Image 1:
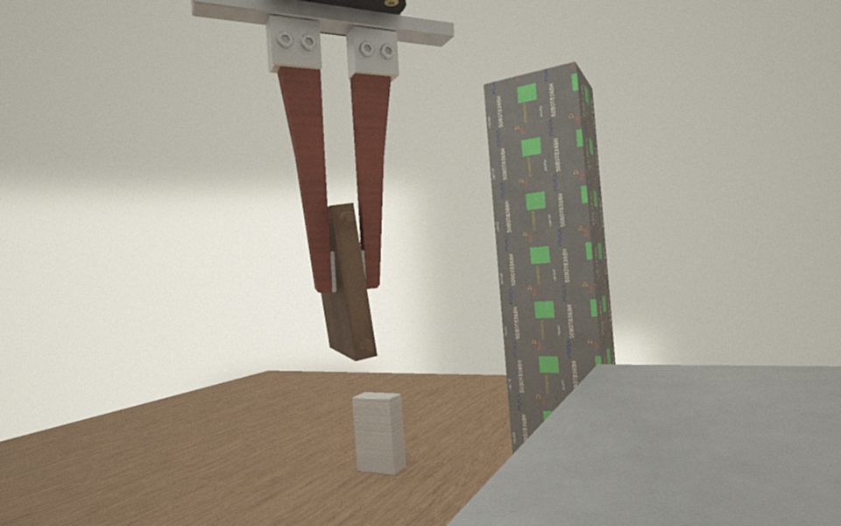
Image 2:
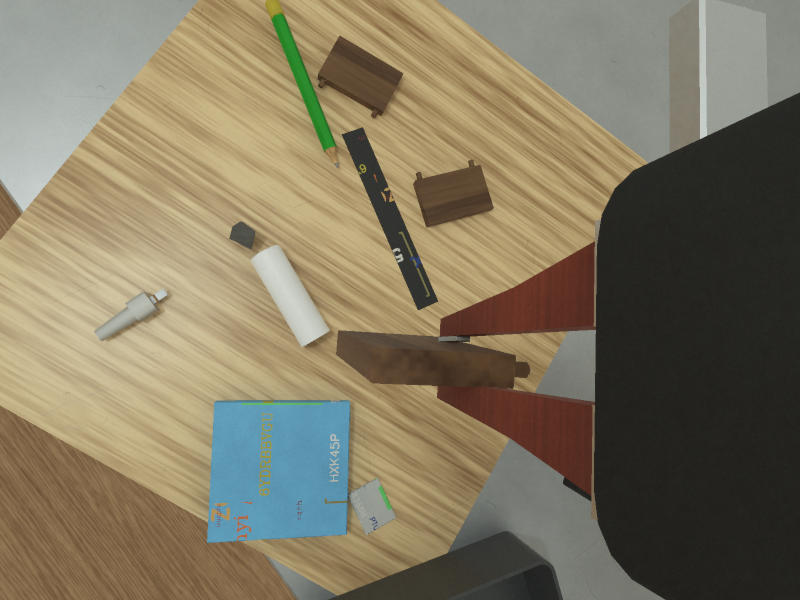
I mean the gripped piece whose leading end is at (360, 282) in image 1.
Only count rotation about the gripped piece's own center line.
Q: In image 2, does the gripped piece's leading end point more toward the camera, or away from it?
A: away
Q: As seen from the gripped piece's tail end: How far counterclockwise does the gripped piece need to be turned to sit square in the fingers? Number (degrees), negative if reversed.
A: 6.0
